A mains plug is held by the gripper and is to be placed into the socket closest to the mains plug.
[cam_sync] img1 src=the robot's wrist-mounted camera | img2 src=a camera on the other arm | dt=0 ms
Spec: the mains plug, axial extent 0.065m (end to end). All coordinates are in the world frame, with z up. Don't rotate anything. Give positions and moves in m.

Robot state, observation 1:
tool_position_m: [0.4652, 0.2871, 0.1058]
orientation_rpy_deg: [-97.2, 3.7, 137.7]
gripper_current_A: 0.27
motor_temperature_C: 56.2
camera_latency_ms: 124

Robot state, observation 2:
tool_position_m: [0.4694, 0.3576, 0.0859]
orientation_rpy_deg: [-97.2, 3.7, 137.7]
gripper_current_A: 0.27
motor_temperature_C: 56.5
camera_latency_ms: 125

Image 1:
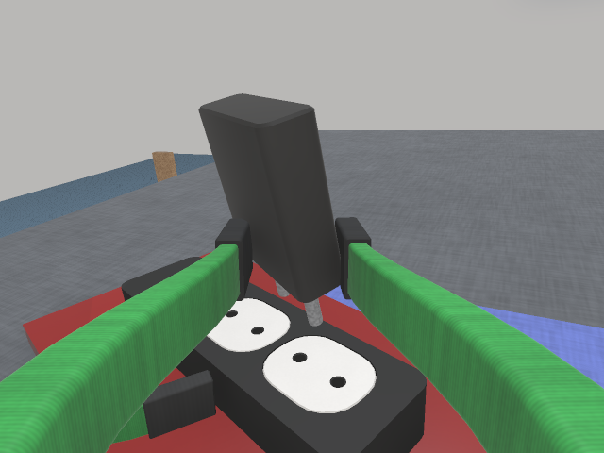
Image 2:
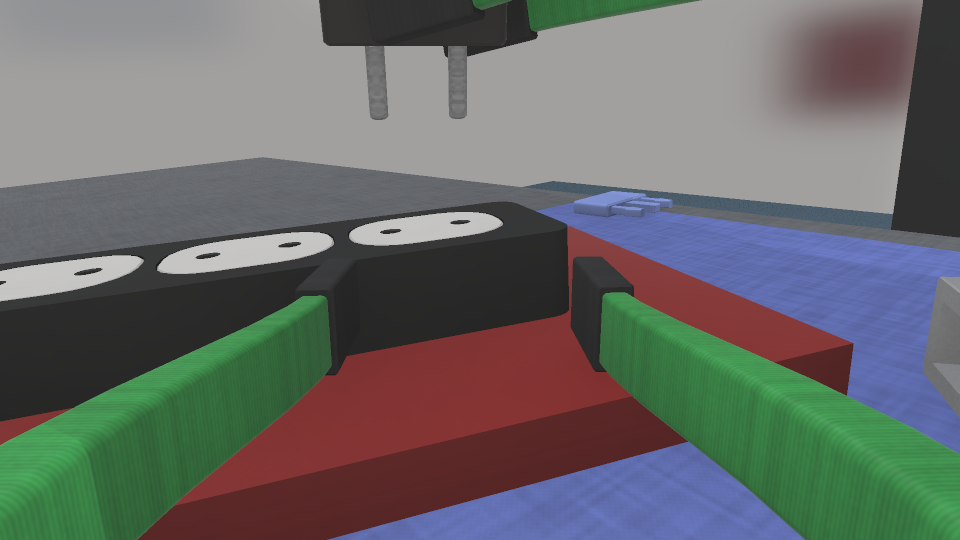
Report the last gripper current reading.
0.27 A

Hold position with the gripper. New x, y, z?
[0.4694, 0.3576, 0.0859]
